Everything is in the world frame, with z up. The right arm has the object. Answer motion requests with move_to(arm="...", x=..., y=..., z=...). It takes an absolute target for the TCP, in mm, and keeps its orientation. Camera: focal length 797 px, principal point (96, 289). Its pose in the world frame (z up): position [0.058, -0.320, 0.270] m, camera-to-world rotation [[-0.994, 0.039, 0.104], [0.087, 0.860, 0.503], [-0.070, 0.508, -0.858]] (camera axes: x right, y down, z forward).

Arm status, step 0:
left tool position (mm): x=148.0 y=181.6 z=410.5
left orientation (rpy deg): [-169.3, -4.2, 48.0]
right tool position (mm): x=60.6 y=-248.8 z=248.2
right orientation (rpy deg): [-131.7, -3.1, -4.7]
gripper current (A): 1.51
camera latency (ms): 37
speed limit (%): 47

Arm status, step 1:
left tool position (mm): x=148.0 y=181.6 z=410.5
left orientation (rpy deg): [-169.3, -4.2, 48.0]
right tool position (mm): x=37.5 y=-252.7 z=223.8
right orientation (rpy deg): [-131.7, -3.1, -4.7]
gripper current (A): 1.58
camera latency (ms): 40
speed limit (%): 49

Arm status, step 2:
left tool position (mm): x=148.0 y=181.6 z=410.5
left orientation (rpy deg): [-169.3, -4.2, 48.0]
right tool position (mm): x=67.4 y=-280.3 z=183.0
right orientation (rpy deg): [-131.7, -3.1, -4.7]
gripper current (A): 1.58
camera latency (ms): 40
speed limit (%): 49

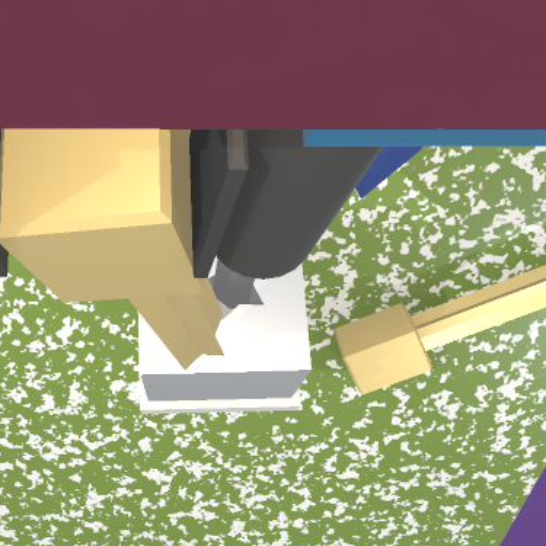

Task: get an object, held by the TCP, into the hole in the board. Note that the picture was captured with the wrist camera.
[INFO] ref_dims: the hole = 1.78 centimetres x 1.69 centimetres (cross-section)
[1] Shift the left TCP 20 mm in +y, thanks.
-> move_to(arm="left", x=148.0, y=201.6, z=410.5)
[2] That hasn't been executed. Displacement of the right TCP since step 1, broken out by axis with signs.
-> x=29.9 y=-27.6 z=-40.8
